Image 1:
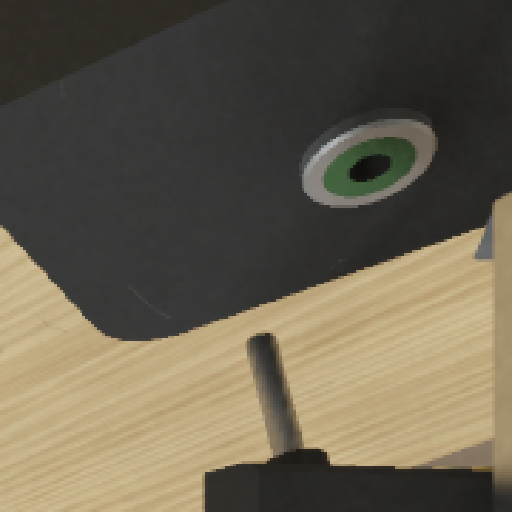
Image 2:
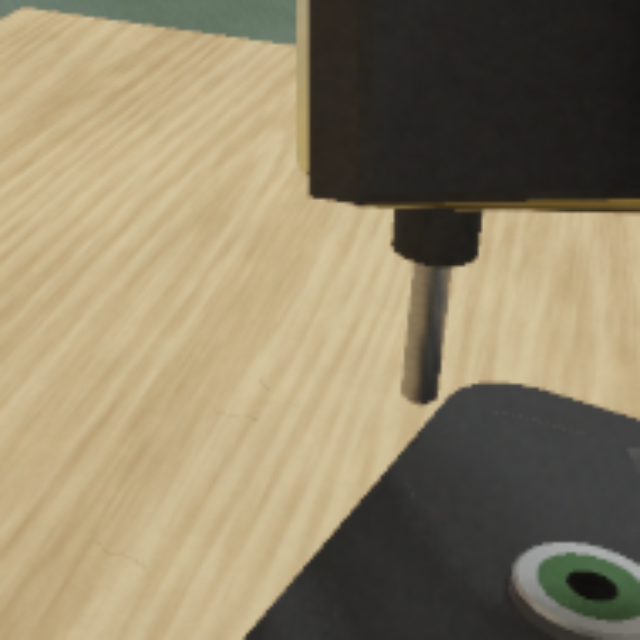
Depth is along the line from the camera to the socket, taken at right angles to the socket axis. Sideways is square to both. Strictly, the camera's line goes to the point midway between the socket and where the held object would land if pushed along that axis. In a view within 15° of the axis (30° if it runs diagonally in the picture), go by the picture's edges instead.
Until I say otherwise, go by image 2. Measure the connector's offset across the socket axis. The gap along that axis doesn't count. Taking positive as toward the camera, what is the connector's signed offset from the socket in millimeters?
-23.6 mm
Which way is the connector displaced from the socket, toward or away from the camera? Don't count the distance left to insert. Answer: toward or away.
away
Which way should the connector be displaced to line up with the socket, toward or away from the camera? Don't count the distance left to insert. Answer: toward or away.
toward
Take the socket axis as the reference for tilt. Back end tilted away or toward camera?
toward
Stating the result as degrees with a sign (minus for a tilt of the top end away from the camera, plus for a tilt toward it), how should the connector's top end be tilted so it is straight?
-2°
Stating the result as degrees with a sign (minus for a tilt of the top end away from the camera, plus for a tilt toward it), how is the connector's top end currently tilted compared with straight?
+2°
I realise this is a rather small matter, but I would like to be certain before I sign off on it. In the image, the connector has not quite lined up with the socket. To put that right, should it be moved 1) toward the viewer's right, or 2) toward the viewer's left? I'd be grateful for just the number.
1
